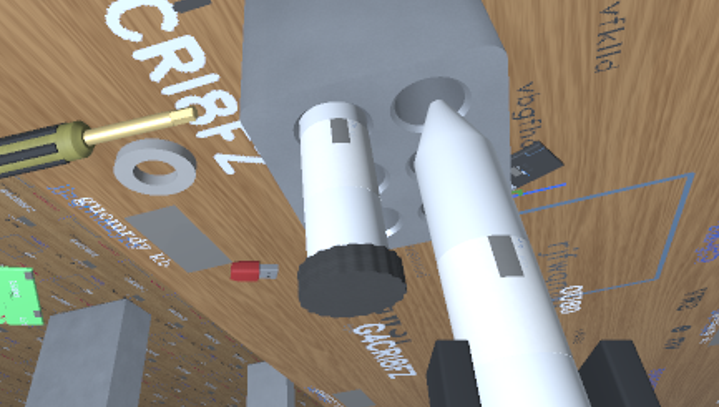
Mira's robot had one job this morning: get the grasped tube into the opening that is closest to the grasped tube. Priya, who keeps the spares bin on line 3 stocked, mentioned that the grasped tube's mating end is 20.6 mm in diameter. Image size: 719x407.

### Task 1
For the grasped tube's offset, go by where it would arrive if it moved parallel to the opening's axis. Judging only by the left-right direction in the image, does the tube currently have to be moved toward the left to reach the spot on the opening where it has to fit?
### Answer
Yes
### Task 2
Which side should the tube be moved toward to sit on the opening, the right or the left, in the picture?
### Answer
left
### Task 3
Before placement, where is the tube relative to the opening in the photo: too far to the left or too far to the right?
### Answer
It's too far to the right.
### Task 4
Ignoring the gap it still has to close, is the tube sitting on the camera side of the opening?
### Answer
Yes
